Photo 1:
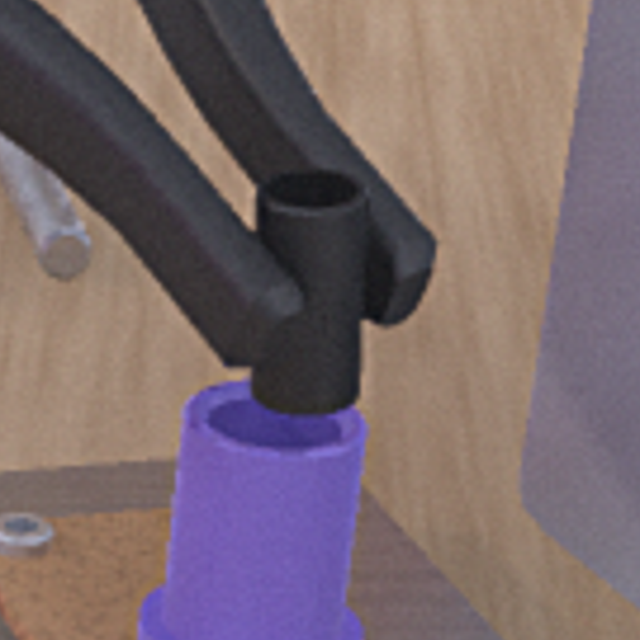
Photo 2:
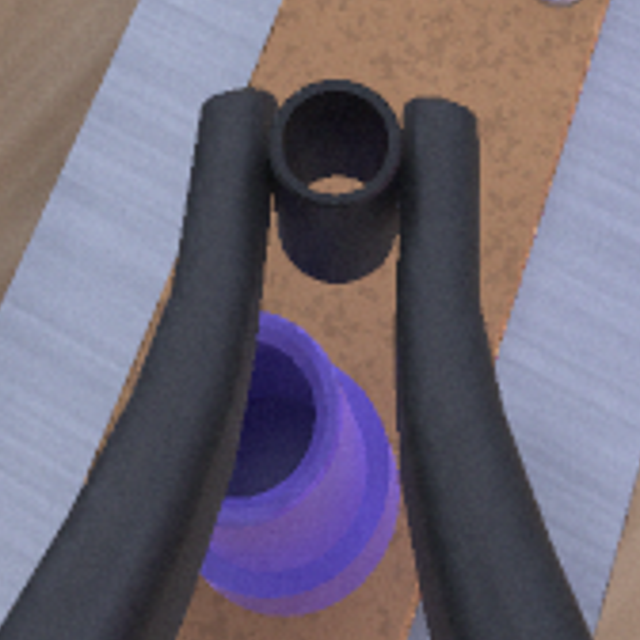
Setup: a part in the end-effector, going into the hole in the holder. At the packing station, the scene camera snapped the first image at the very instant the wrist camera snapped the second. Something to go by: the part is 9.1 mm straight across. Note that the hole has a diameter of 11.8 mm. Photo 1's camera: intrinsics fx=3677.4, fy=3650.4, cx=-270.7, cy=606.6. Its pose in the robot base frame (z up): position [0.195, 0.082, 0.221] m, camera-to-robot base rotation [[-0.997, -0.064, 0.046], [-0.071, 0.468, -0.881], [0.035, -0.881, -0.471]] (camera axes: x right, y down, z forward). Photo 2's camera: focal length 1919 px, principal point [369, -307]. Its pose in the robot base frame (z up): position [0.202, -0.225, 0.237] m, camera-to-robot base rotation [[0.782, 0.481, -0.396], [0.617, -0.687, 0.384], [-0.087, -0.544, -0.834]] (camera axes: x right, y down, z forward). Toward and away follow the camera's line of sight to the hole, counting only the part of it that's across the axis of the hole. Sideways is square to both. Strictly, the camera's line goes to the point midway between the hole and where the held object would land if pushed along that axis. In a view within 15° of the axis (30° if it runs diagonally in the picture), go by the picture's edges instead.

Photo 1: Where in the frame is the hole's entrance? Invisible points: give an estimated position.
[275, 415]
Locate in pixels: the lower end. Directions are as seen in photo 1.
[305, 391]
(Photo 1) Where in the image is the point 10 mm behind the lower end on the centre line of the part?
[308, 283]
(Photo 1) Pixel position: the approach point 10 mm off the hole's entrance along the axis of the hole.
[287, 311]
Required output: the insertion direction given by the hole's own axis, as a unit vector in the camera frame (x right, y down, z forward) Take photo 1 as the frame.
[-0.04, 0.88, 0.47]
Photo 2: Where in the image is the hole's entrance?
[237, 414]
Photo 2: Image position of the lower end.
[337, 223]
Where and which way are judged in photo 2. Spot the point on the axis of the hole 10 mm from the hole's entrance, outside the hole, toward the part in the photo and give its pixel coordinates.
[217, 382]
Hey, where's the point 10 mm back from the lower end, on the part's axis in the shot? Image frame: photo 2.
[336, 181]
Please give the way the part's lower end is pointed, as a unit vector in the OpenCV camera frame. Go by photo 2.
[-0.01, 0.54, 0.84]
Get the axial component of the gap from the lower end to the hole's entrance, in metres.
0.009
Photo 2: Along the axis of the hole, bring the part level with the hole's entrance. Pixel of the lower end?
[349, 258]
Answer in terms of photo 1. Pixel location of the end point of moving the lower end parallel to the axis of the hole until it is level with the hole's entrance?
[293, 488]
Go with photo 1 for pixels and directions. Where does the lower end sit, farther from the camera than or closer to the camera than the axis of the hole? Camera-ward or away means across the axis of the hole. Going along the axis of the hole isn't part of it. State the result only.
Closer
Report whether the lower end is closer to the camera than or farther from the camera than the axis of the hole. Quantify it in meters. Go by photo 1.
0.014 m closer
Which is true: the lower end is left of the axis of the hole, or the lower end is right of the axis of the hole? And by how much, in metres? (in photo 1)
0.002 m right
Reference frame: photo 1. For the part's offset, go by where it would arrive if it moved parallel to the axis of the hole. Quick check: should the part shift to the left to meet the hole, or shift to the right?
It should shift to the left.
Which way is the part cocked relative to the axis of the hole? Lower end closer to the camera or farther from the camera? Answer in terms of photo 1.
Farther
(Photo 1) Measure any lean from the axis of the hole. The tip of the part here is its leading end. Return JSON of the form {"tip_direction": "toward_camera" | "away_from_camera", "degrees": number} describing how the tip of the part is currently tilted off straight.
{"tip_direction": "away_from_camera", "degrees": 3}
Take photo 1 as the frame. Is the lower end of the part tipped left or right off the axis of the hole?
Right
